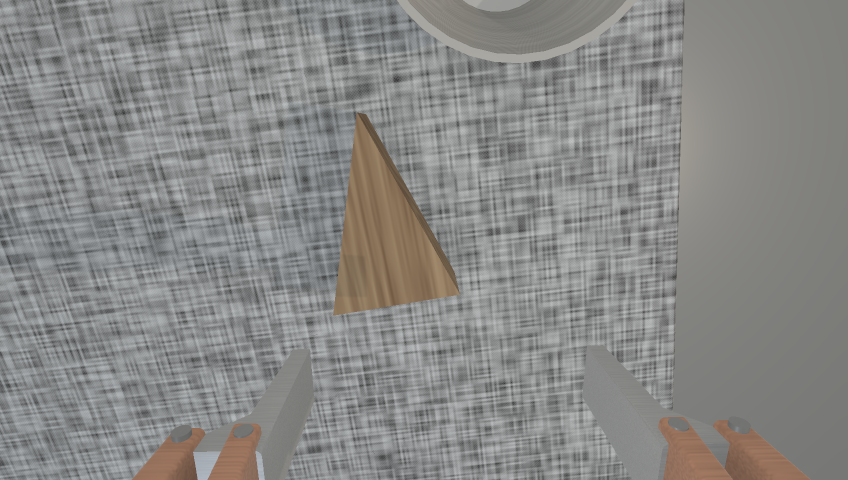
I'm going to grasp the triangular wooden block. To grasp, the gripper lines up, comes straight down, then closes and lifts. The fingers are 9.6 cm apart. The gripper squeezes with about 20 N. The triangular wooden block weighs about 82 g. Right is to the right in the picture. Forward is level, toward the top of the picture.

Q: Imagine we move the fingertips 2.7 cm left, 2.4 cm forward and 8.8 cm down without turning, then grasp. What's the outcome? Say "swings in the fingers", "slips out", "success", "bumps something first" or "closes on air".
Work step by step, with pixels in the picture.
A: Open fingertips: [296, 244] and [477, 242]
Their height above the table: 3.3 cm
Way in: clear.
The fingers overlap it by 0.5 cm from their tips.
Width at the pads: 5.3 cm
Once gripped, the pads press on it about 20° from head-on.
Weight: about 82 g
Center of mass: [386, 236], 0.2 cm horizontally from the middle of where it's gripped
The pads can hold that.
Answer: success
